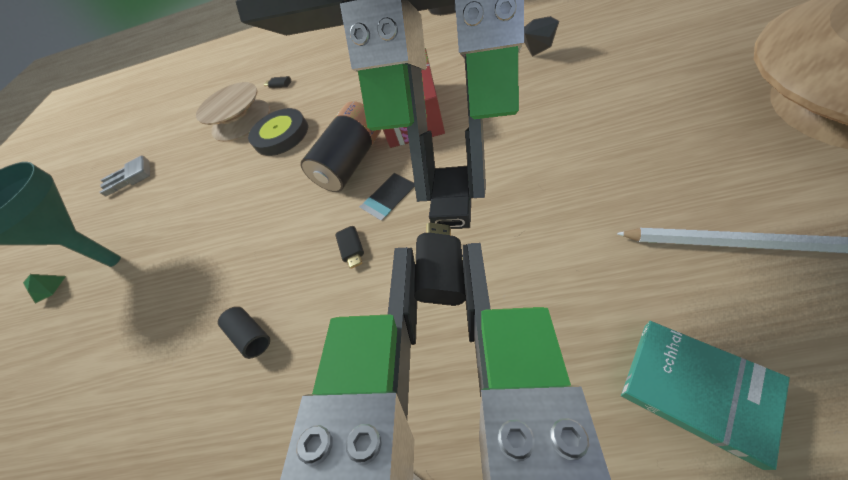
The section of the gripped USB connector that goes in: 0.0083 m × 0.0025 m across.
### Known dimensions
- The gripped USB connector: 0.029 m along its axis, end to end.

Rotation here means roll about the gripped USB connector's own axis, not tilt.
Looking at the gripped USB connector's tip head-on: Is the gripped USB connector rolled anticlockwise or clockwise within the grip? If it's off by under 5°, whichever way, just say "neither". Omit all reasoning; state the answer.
anticlockwise
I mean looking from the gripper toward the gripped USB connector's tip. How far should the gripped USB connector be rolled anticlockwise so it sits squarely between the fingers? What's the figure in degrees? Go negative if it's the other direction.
15
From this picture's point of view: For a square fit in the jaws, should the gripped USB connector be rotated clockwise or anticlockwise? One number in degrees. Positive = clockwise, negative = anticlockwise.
-15
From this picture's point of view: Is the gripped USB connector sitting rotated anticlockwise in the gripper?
no
